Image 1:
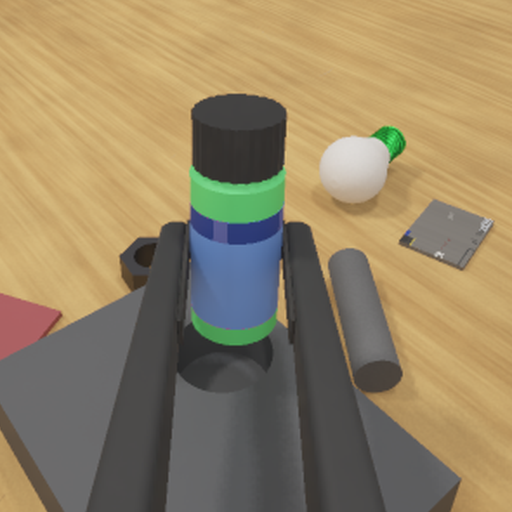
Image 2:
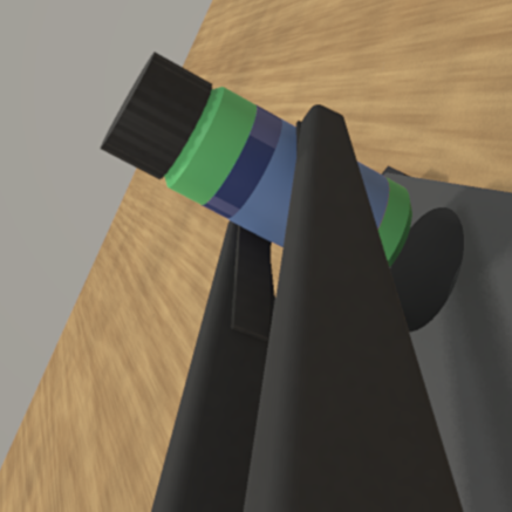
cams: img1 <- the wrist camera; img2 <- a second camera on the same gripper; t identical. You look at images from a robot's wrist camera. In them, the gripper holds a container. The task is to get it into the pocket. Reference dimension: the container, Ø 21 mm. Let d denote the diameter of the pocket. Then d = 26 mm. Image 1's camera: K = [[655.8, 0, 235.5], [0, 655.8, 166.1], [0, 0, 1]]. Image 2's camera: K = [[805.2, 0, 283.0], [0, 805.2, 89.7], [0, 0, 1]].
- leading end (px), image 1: [234, 321]
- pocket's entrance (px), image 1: [222, 350]
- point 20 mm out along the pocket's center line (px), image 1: [221, 293]
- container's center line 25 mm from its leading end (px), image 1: [236, 237]
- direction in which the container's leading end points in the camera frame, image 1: [-0.02, 0.89, 0.46]
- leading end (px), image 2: [386, 239]
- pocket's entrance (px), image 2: [422, 268]
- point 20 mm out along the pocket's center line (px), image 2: [337, 231]
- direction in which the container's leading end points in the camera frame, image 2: [0.85, 0.48, 0.20]
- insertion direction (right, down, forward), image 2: [0.87, 0.42, 0.27]
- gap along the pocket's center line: 10.8 mm
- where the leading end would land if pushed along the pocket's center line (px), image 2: [431, 259]
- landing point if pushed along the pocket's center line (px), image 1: [234, 351]

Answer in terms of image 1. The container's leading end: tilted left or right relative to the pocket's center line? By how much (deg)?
1° left

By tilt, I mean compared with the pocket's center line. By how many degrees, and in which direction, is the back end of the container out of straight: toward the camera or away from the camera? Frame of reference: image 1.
6°, away from the camera

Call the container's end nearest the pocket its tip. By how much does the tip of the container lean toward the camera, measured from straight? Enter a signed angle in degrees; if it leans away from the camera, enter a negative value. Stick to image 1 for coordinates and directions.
6°

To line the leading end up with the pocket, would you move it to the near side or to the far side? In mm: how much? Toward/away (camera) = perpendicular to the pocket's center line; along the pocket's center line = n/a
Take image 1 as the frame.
0.2 mm to the far side

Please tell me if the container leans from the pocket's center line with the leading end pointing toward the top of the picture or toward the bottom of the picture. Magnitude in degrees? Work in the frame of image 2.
4° down
